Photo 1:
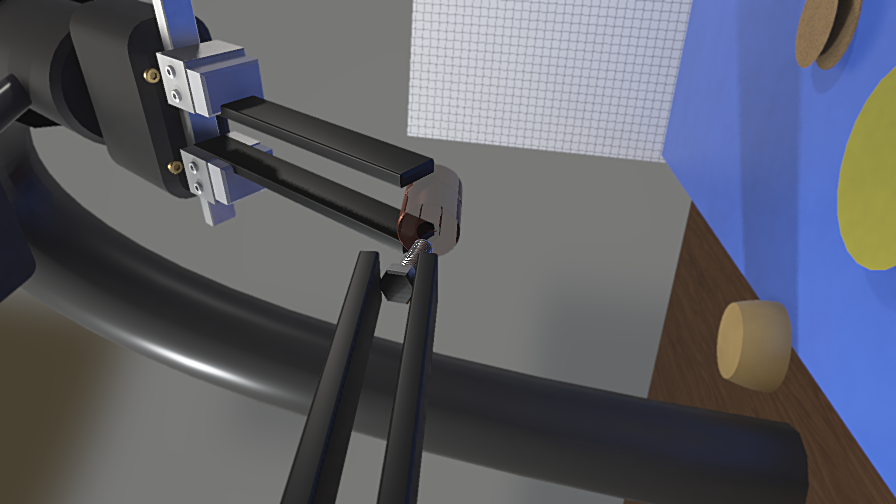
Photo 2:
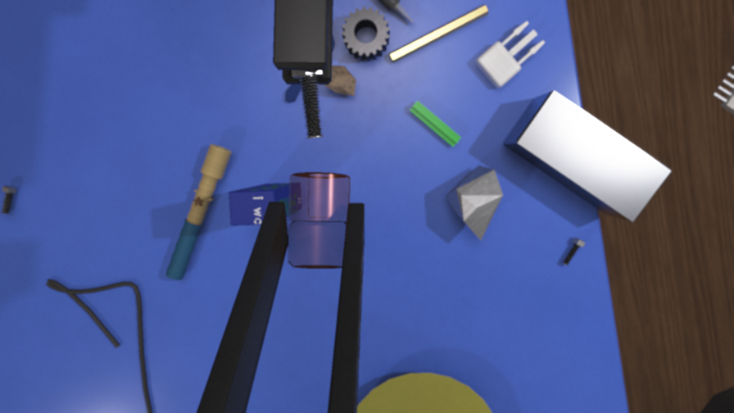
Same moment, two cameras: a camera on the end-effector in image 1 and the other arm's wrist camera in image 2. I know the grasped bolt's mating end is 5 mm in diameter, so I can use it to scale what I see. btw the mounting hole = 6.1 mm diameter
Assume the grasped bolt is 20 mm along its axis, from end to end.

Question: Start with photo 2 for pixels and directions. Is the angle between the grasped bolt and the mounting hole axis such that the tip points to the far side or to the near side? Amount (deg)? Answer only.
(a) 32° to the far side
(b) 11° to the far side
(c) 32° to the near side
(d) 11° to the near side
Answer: b

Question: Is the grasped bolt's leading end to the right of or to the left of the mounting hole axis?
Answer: Left

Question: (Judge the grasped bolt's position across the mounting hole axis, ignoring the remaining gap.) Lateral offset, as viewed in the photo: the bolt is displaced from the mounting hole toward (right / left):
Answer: Left

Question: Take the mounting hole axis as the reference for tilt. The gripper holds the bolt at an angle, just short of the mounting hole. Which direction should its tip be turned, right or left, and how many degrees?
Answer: Left, 7 degrees

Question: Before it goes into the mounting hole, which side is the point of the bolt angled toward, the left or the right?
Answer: It's angled toward the right.

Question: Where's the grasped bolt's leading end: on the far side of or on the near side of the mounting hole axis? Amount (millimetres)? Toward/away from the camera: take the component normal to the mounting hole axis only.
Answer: 0 mm

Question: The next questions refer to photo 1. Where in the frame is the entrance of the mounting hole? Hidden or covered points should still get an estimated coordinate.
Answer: x=428, y=231

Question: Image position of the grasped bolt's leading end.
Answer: x=423, y=247

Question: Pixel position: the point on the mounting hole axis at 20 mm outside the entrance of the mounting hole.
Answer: x=421, y=277

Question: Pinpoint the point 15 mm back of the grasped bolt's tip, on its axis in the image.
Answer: x=403, y=277

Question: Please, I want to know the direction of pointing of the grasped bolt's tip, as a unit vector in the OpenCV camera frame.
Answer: [0.24, -0.43, 0.87]

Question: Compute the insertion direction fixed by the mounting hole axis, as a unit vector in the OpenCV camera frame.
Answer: [0.05, -0.54, 0.84]

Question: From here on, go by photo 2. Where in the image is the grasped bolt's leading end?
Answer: x=314, y=137

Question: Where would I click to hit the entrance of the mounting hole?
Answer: x=320, y=175

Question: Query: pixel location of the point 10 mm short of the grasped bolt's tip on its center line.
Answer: x=310, y=100

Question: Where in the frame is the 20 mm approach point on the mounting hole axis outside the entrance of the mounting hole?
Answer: x=321, y=102

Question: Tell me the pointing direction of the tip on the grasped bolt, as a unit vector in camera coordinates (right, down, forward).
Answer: [0.09, 0.98, 0.15]

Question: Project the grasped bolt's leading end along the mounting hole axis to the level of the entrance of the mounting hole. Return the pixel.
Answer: x=313, y=175

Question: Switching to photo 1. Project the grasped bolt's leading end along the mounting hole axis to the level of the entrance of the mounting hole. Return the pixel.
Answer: x=426, y=226
